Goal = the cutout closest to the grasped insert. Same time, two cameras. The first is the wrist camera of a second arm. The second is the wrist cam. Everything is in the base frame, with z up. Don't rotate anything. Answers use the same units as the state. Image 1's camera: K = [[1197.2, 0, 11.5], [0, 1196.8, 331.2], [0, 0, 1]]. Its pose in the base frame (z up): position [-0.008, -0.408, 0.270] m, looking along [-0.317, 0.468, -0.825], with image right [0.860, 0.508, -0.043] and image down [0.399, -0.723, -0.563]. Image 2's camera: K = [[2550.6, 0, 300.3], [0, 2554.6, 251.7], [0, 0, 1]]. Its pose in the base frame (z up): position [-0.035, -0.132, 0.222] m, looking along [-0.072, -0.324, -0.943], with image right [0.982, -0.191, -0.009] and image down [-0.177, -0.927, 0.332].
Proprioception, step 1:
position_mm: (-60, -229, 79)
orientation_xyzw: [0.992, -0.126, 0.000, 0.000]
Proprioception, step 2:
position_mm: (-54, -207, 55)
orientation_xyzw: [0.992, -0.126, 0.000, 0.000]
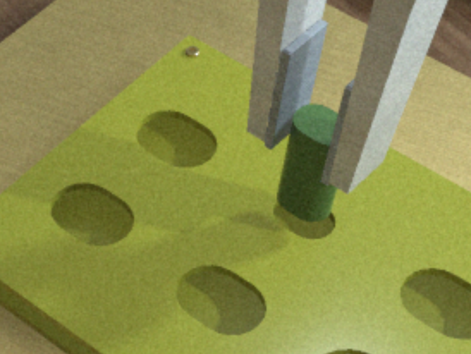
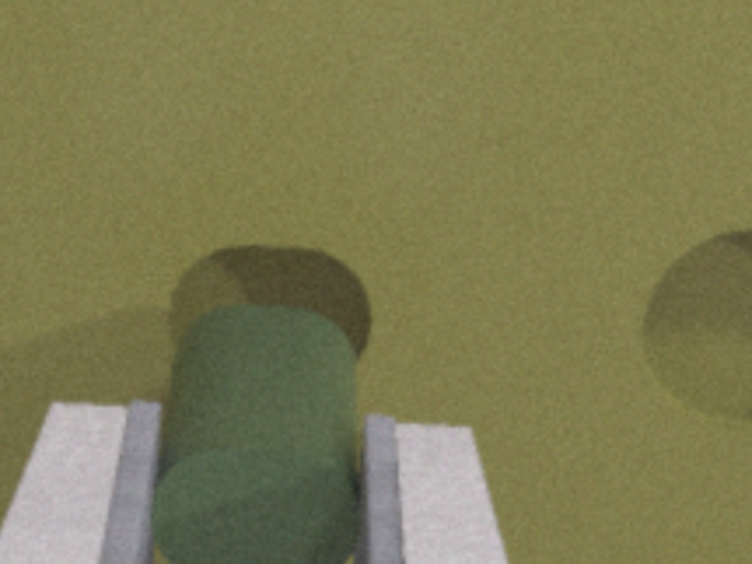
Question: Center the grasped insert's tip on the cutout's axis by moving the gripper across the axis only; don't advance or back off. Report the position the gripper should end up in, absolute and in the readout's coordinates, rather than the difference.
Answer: (-53, -206, 55)
